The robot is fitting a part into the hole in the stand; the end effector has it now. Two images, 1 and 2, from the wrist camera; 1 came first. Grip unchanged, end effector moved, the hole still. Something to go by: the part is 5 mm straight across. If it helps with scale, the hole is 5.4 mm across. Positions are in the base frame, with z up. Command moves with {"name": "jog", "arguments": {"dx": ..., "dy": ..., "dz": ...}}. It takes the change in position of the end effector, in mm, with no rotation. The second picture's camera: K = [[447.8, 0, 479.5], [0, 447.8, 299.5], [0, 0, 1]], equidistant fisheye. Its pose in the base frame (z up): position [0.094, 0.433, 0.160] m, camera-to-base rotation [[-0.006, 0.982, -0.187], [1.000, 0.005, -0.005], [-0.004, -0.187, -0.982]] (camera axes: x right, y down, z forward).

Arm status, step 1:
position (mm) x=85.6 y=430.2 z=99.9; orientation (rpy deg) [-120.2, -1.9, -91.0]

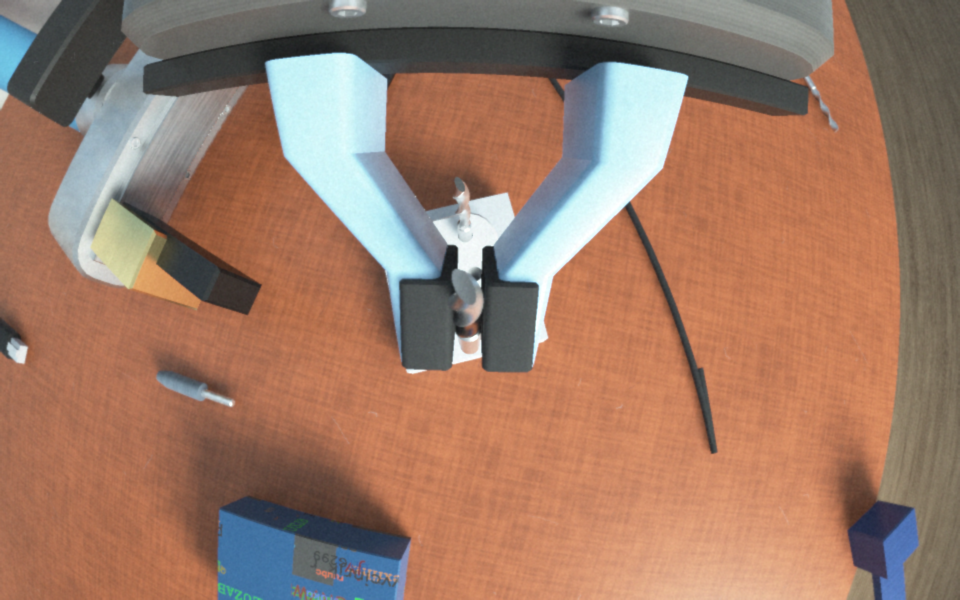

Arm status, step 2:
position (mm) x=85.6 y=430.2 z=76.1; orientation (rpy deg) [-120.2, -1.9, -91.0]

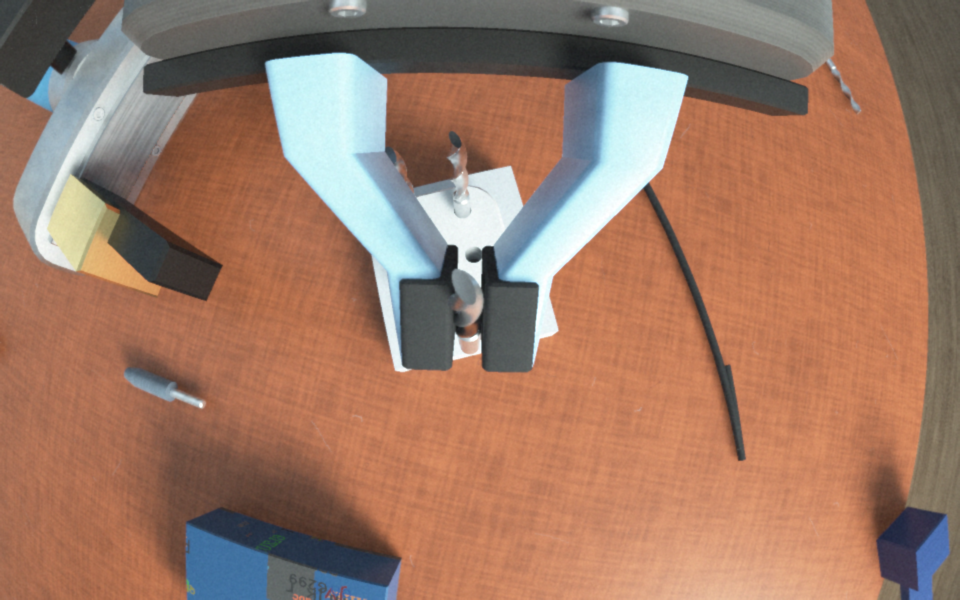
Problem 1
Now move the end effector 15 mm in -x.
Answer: {"name": "jog", "arguments": {"dx": -15.0, "dy": 0.0, "dz": 0.0}}
